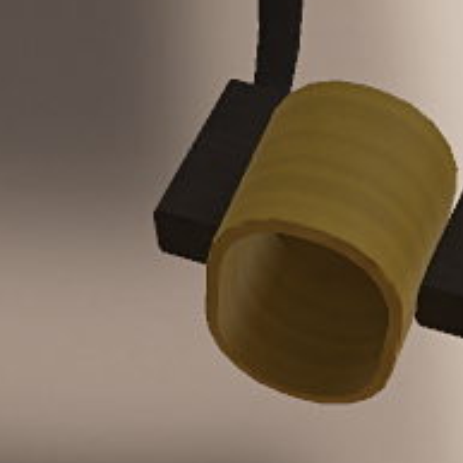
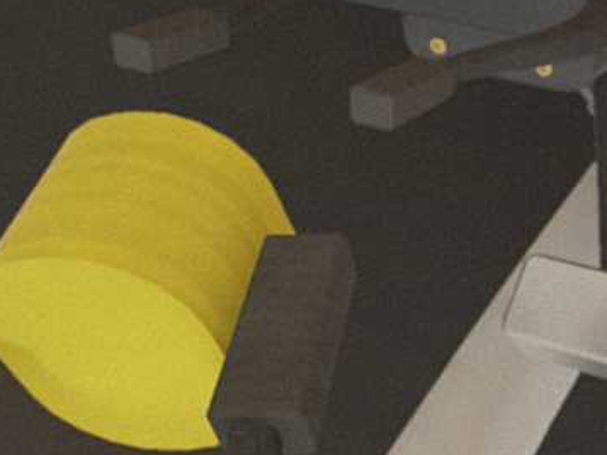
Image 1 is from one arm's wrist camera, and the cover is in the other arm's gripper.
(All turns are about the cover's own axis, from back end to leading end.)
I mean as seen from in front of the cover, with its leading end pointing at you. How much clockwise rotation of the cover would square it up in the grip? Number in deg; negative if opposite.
-7
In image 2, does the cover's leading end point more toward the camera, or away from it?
Away
